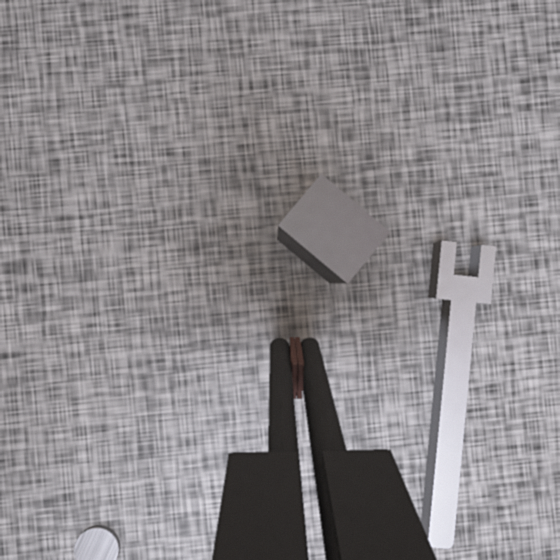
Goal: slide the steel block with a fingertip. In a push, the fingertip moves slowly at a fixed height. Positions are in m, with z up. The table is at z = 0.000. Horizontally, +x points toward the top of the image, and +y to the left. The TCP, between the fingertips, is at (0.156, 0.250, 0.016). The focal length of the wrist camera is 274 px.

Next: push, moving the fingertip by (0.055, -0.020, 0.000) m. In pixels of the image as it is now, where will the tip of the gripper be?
(333, 246)

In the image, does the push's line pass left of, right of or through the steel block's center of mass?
Right of it

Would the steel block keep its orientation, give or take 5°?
No.

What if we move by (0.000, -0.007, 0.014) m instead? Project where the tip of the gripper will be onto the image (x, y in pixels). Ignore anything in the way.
(311, 361)

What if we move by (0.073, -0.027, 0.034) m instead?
(369, 188)
